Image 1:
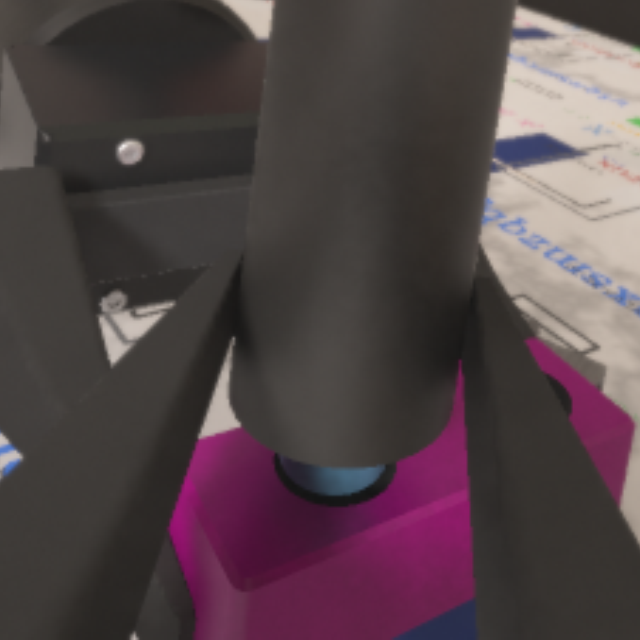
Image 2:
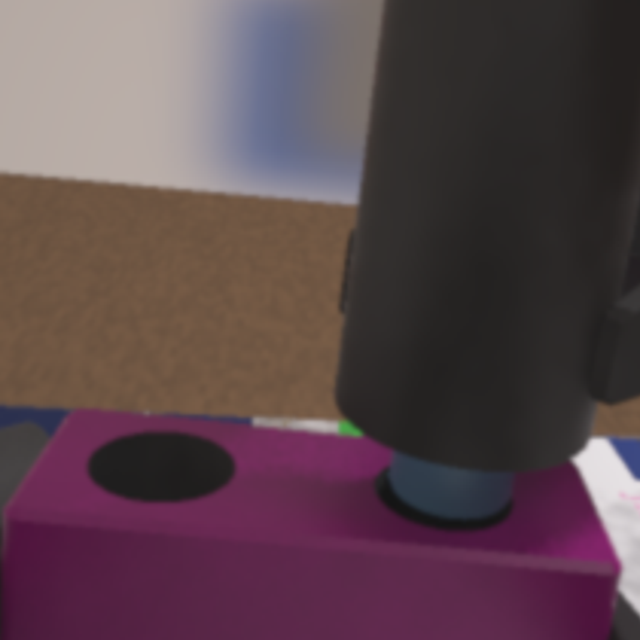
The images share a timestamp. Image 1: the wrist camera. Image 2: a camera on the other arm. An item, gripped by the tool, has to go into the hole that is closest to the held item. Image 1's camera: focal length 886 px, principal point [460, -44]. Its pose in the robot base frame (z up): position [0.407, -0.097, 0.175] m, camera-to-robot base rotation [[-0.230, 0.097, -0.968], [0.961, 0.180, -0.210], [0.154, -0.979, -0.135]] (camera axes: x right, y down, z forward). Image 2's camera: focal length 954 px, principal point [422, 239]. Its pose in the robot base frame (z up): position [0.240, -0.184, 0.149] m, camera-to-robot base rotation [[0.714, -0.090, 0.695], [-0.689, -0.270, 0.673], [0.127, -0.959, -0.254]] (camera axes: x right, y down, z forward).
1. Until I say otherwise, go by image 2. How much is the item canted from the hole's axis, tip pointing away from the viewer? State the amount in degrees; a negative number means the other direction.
0
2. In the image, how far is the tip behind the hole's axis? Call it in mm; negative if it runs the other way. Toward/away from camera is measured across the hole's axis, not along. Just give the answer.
0.2
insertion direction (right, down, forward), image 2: [-0.14, 0.96, 0.25]
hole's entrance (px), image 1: [336, 459]
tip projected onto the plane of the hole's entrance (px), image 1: [332, 461]
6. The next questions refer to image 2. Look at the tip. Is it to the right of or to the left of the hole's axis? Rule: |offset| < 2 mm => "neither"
neither
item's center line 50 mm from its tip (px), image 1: [387, 65]
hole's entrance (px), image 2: [443, 492]
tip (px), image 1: [333, 456]
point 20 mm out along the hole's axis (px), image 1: [356, 310]
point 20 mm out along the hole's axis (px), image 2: [472, 318]
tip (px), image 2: [449, 486]
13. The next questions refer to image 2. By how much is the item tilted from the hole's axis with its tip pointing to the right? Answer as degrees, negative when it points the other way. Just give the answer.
0
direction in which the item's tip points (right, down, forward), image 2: [-0.14, 0.96, 0.25]
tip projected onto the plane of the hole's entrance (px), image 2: [448, 492]
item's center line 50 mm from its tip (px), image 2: [527, 13]
